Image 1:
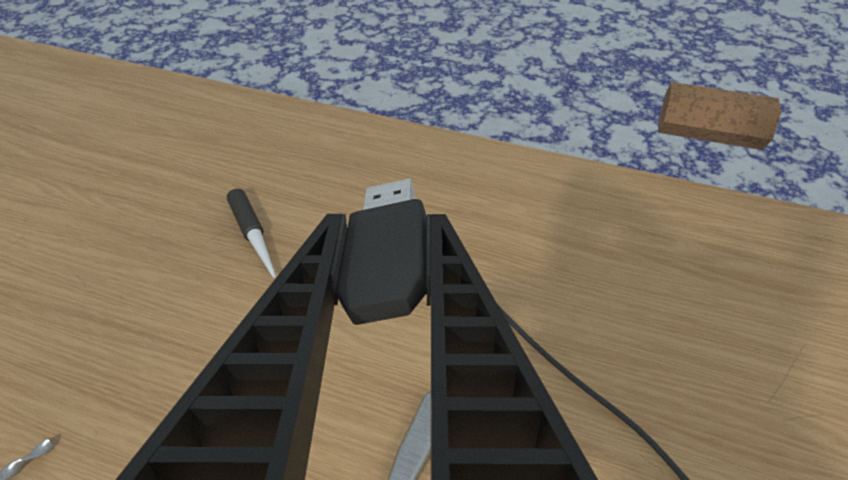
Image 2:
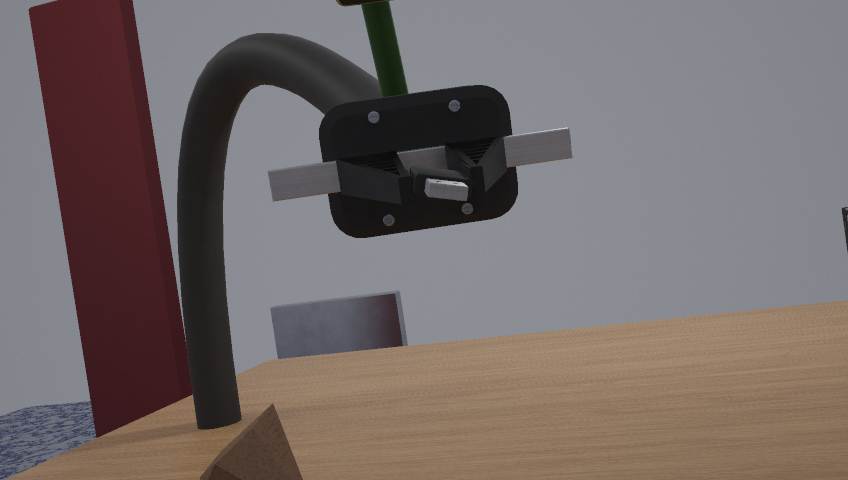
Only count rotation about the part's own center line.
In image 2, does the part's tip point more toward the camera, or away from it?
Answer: Toward
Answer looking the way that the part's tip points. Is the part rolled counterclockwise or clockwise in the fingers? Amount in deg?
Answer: Counterclockwise, 14.7 degrees
